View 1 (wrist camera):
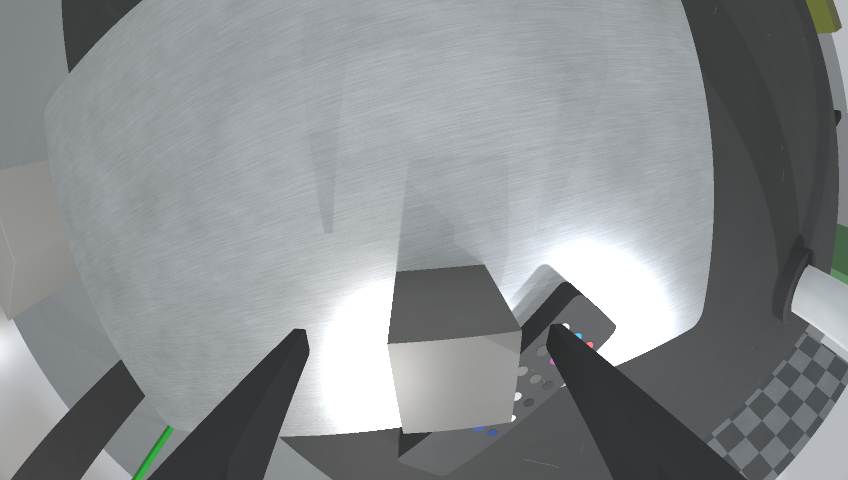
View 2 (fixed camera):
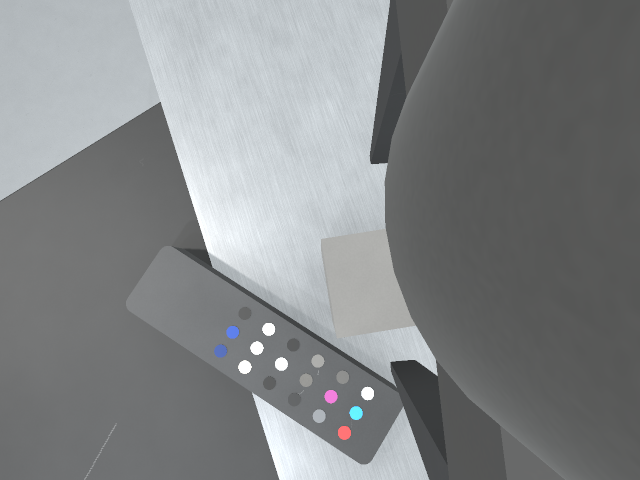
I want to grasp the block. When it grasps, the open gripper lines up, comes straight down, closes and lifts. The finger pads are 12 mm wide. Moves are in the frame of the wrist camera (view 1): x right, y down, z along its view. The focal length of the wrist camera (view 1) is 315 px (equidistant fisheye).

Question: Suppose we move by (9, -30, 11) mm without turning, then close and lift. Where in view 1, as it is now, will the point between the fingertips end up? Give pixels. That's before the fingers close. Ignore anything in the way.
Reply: (451, 262)

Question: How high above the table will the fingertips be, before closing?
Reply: 23 mm

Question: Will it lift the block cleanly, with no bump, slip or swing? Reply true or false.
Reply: false

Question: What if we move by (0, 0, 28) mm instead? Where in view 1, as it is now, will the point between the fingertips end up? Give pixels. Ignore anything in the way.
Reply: (428, 323)

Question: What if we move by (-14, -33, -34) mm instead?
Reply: (378, 263)

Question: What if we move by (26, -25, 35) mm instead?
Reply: (482, 268)
